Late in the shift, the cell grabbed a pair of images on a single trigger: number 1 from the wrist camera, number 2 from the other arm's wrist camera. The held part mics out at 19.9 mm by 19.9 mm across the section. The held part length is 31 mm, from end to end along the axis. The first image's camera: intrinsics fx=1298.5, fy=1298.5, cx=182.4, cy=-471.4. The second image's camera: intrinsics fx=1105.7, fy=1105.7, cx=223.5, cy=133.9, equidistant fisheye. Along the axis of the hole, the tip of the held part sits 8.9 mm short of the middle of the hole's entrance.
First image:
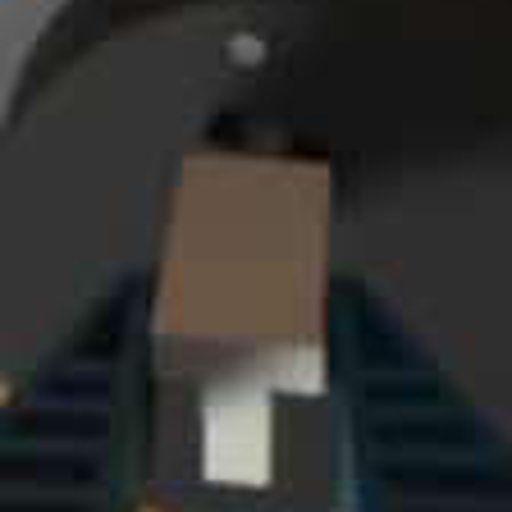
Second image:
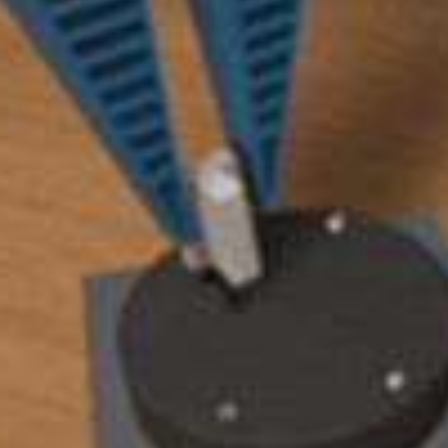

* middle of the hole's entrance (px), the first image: [254, 183]
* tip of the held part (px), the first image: [256, 221]
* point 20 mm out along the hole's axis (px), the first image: [251, 291]
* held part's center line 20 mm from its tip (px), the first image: [244, 337]
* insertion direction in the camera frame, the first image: [0.08, -0.23, 0.97]
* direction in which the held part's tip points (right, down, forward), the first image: [0.13, -0.21, 0.97]
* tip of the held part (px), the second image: [230, 262]
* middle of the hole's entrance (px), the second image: [234, 287]
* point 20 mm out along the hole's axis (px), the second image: [226, 235]
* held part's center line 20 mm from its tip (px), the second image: [218, 209]
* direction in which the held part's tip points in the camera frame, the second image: [0.18, 0.82, 0.55]
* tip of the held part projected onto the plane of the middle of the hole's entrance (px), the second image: [234, 284]
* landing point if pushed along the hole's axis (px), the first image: [257, 176]

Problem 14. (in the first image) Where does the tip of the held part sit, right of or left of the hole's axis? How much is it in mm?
0 mm

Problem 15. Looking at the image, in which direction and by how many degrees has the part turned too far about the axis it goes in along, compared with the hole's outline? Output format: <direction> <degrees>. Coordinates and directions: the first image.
counterclockwise 23

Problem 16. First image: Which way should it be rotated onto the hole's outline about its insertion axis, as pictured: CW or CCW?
CW

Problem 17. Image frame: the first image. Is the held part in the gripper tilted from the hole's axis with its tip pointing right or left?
right

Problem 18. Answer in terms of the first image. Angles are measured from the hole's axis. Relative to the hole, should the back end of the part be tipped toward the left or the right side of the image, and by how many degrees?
Toward the right side, 3 degrees

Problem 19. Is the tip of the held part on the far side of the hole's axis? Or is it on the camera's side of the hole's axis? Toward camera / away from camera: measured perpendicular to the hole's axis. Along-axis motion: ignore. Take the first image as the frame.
camera's side
